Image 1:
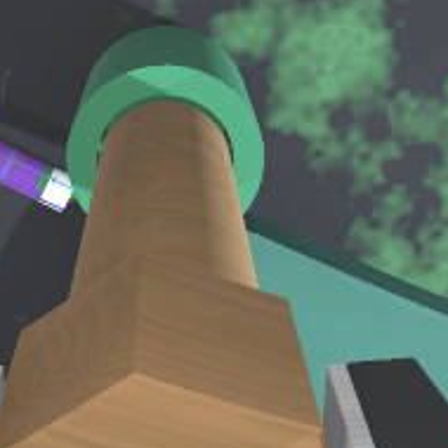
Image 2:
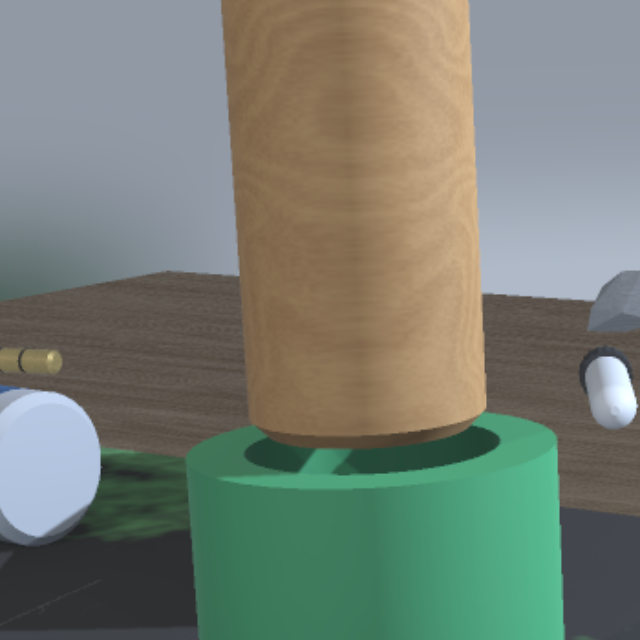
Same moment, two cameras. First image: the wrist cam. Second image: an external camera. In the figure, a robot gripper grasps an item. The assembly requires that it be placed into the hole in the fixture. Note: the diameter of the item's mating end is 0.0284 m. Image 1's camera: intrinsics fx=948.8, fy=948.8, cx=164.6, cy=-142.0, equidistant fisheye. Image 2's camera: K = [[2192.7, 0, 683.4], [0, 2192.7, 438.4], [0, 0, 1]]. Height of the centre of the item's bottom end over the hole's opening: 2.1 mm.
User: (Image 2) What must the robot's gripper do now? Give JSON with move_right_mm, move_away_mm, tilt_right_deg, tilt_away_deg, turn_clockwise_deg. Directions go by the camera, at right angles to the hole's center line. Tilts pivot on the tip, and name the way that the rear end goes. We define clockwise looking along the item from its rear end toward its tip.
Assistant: {"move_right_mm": 0.3, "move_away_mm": -0.8, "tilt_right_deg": 0, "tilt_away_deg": 0, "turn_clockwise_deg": 0}
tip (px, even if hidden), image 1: [165, 160]
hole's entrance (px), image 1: [165, 160]
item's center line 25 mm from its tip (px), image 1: [164, 199]
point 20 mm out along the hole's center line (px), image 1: [165, 191]
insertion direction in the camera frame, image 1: [0.00, 0.00, 1.00]
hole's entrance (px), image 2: [373, 445]
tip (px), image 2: [369, 427]
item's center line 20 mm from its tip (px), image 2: [360, 263]
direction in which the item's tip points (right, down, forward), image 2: [0.02, 0.98, 0.21]
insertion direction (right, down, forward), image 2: [0.02, 0.98, 0.21]
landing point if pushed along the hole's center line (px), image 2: [370, 444]
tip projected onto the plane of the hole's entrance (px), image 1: [165, 157]
